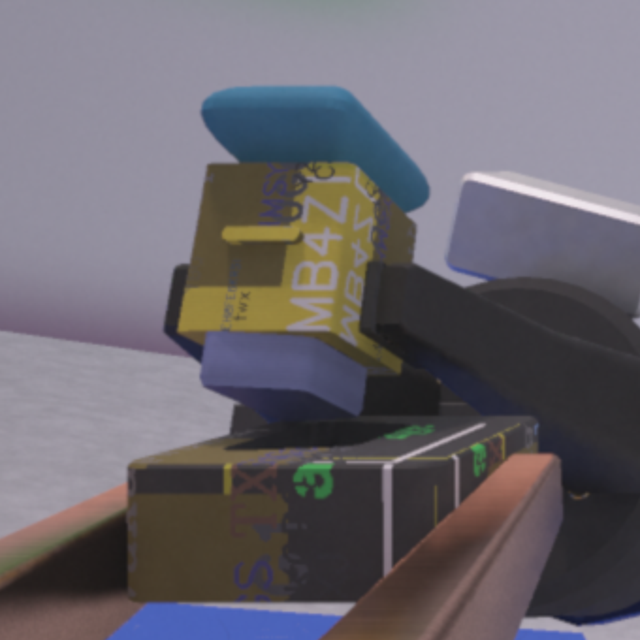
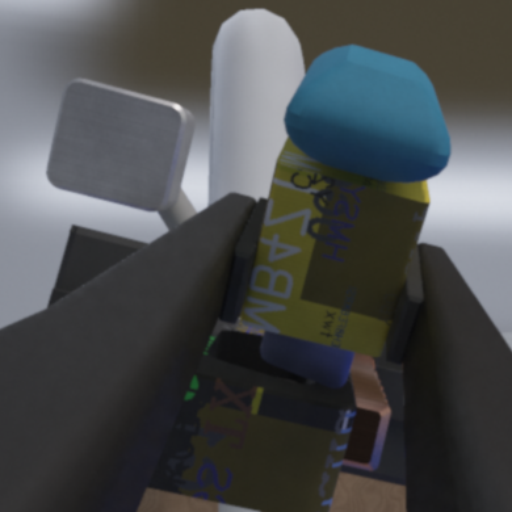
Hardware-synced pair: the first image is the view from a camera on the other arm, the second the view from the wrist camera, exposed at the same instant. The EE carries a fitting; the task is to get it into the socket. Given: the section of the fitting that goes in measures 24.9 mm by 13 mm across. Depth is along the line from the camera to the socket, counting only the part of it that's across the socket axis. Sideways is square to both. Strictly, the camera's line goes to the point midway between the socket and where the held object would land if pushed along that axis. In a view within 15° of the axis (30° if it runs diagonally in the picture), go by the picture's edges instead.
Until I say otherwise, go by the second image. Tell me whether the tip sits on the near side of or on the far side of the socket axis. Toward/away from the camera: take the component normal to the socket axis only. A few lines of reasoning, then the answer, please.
The second image: tip at (307, 339), socket at (264, 352)
The first image: tip at (289, 404), socket at (328, 434)
Let g be the gap along the axis, d the offset away from the second image's camera, and s the offset to the right in the second image
s ≈ 5.9 mm
In the second image it looks 3.5 mm out along the axis: 0.98 g + 0.22 d - 0.01 s = 3.5
In the first image it looks -4.8 mm across the axis (right is positive): -0.41 d - 0.91 s = -4.8
Solving: g = 3.9 mm, d = -1.4 mm
Answer: near side
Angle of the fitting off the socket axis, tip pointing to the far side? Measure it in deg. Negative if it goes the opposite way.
19
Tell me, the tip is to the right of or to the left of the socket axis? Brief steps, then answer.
Tip at (307, 339), socket at (264, 352)
Gap along the axis ≈ 3.9 mm
Pushed straight in, it lands at (301, 363)
Its miss has a component of 38.0 px right
Scale that way ≈ 6.46 px/mm
Offset = 38.0 / 6.46 = 5.9 mm
Answer: right
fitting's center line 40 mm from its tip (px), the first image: (327, 133)
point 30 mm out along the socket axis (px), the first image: (326, 211)
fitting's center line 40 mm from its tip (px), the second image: (376, 86)
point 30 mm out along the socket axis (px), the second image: (312, 164)
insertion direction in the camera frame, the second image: [-0.25, 0.96, 0.08]
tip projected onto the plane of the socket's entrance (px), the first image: (289, 433)
